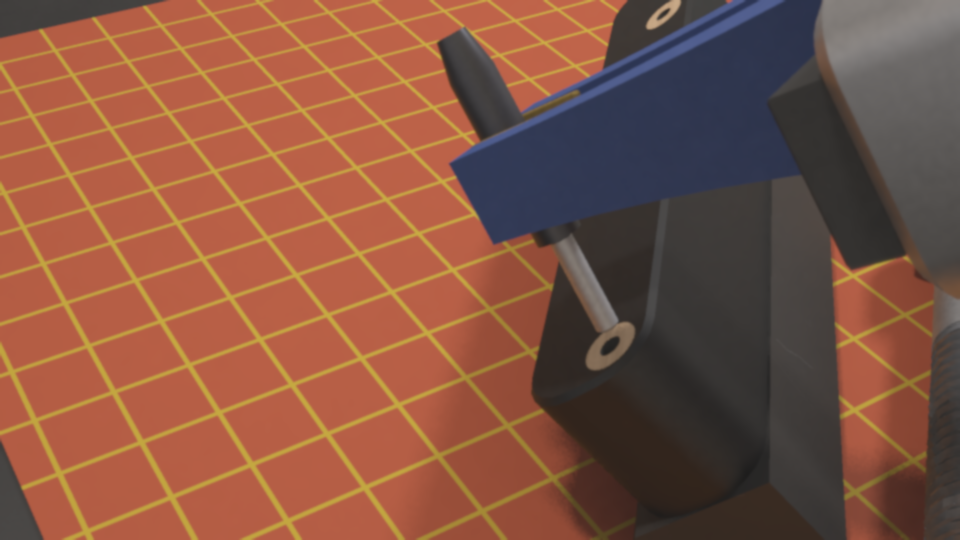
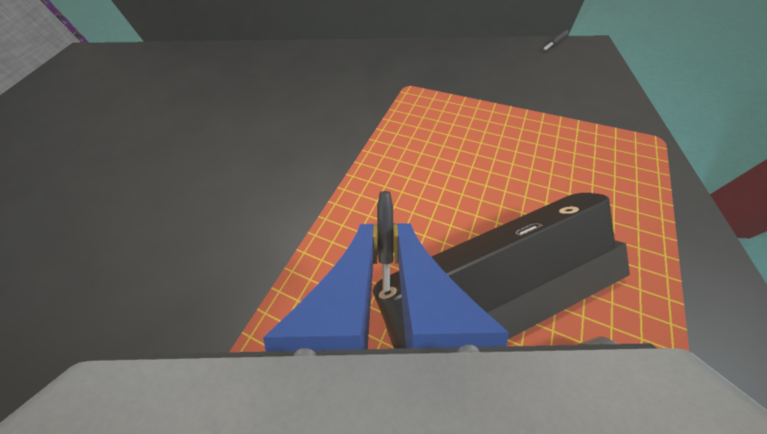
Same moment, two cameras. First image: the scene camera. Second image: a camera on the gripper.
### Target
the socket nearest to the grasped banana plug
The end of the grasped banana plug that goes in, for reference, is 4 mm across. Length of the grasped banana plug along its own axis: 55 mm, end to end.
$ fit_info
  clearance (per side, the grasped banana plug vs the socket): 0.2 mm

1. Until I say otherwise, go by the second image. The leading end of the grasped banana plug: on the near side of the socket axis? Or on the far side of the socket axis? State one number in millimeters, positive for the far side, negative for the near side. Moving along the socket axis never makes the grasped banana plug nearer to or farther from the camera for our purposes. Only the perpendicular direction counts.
-2.4
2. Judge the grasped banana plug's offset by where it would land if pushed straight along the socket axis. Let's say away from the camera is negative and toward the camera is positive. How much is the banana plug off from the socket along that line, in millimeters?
+2.4 mm
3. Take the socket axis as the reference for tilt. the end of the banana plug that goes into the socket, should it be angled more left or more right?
right
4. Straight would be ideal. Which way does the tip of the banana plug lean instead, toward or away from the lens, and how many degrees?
Away from the lens, 7°
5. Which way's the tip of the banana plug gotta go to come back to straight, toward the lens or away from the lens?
Toward
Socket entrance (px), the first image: [610, 346]
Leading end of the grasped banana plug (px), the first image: [609, 328]
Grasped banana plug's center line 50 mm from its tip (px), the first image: [465, 61]
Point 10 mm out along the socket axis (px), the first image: [572, 307]
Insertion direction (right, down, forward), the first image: [0.66, 0.66, 0.36]
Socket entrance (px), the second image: [387, 292]
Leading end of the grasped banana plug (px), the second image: [386, 289]
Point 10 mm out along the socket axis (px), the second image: [381, 277]
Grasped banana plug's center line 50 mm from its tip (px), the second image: [385, 202]
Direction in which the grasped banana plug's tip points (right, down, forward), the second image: [0.01, 0.95, 0.31]
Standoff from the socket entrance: 3.3 mm
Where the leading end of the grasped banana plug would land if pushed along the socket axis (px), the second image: [388, 295]
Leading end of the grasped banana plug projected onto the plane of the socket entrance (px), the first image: [621, 341]
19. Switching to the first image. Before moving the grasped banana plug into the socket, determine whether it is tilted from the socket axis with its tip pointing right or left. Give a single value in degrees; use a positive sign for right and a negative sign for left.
-15
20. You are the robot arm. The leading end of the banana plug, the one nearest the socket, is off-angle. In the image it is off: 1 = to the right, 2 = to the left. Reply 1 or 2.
2
